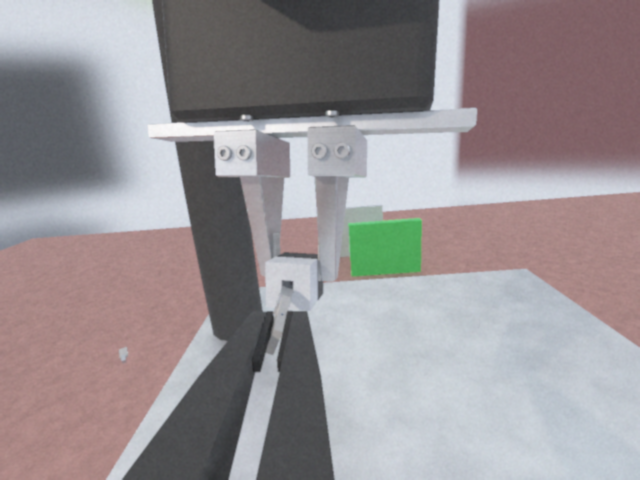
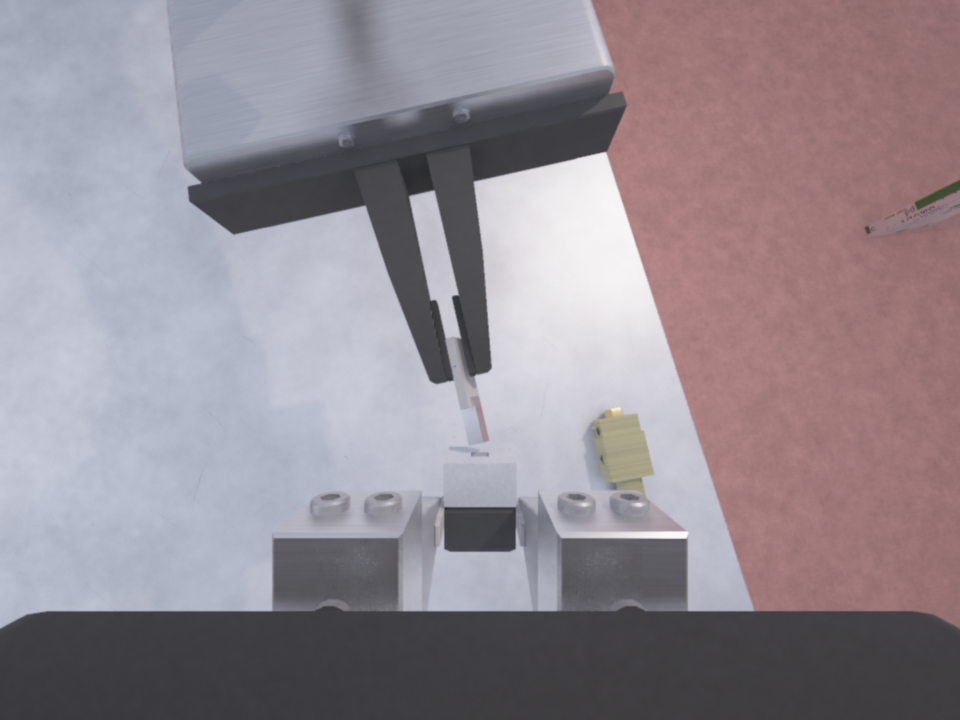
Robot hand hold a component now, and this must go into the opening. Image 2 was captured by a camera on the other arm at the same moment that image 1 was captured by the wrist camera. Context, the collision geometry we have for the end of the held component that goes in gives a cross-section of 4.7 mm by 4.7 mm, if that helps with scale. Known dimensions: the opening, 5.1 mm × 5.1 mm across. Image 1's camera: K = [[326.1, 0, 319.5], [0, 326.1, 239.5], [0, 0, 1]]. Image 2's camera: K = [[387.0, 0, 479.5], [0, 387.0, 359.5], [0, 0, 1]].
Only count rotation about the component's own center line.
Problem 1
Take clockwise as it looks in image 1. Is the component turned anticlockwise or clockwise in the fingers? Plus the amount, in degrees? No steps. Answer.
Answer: clockwise, 23 degrees

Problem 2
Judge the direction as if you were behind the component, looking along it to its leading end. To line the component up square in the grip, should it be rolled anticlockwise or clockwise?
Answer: anticlockwise

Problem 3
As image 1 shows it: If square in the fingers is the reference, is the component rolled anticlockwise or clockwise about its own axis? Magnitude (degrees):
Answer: clockwise, 23 degrees
